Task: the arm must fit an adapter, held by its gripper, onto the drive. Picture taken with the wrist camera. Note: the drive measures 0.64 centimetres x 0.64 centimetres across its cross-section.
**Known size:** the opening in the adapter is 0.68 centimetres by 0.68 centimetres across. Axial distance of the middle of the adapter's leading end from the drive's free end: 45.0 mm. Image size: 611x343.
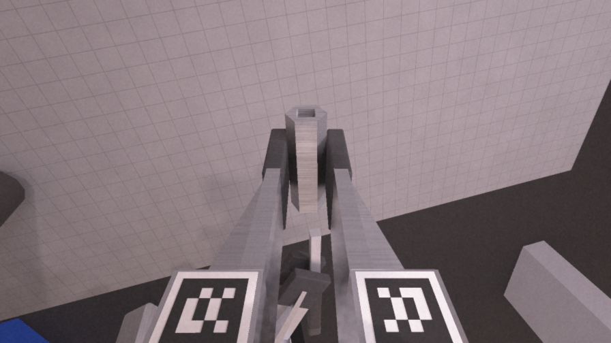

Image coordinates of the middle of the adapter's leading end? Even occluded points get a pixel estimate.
(308, 202)
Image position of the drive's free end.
(315, 232)
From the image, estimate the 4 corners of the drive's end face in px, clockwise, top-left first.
(308, 229), (319, 228), (321, 235), (310, 237)
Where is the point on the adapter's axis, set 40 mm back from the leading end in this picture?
(306, 123)
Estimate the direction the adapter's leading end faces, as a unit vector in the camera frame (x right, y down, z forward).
[0.01, 0.80, 0.60]
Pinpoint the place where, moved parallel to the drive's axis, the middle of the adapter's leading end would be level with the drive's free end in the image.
(308, 265)
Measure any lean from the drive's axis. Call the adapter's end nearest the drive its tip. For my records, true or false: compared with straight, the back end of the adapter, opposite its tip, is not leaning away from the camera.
True
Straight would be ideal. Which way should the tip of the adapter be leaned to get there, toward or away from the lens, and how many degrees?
Toward the lens, 2°
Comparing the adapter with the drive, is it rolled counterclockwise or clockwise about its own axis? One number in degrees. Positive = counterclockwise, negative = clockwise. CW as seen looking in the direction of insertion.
-9
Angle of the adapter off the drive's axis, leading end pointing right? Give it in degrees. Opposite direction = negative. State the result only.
1
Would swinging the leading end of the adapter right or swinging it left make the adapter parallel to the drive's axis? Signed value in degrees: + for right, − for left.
-1
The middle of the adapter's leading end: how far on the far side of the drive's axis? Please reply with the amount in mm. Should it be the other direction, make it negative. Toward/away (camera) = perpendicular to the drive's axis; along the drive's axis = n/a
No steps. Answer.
-23.9
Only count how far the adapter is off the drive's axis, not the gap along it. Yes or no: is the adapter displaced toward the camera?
Yes
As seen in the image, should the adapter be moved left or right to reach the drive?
Right
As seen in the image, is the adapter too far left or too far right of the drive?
Too far left
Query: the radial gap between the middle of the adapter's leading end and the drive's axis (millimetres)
24.2 mm
